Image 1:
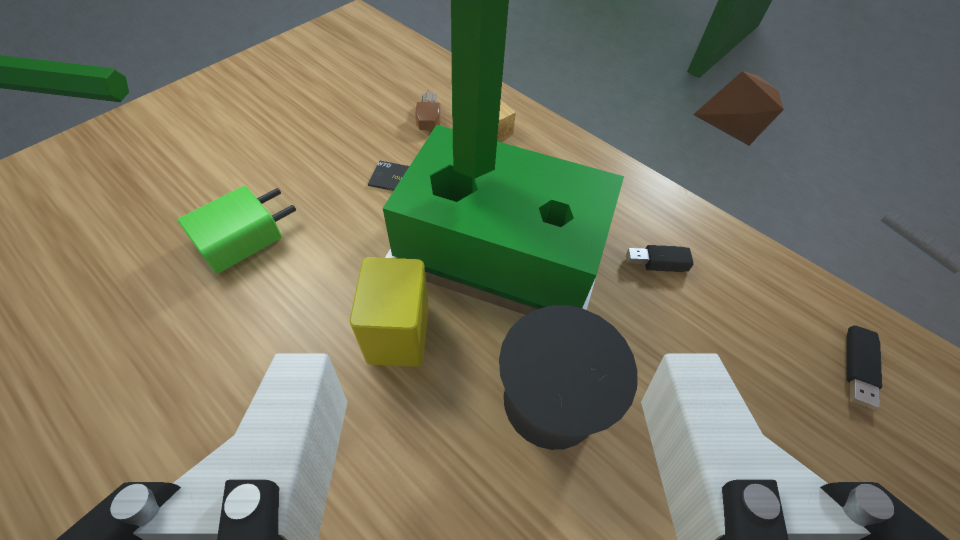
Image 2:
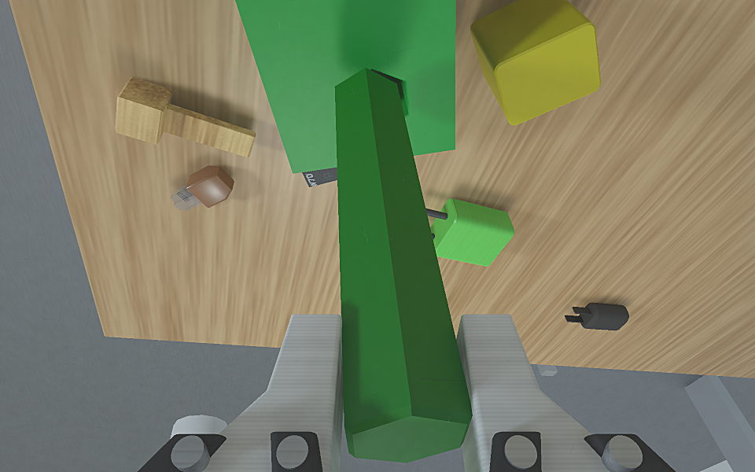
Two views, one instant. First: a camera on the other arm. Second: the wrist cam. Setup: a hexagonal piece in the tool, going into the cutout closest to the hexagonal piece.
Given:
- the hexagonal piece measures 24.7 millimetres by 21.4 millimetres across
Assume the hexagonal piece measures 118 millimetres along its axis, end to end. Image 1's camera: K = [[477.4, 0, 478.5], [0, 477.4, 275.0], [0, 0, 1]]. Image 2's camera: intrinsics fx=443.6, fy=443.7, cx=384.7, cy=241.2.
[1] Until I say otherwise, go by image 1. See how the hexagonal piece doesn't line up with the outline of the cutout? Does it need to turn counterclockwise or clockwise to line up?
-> counterclockwise
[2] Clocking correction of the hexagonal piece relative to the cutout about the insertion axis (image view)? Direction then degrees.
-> CCW 6.5 deg
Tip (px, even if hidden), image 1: (473, 163)
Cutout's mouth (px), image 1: (453, 182)
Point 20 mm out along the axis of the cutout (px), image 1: (452, 155)
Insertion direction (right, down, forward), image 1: [-0.03, 0.55, 0.83]
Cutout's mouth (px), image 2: (377, 103)
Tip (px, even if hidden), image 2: (366, 99)
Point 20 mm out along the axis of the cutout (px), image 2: (381, 131)
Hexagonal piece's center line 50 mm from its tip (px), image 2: (377, 189)
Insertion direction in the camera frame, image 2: [-0.09, -0.72, 0.69]
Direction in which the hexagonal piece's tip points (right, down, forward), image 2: [-0.09, -0.72, 0.69]
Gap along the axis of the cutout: 14.6 mm
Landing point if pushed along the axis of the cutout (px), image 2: (363, 80)
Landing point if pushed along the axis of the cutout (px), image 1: (472, 183)
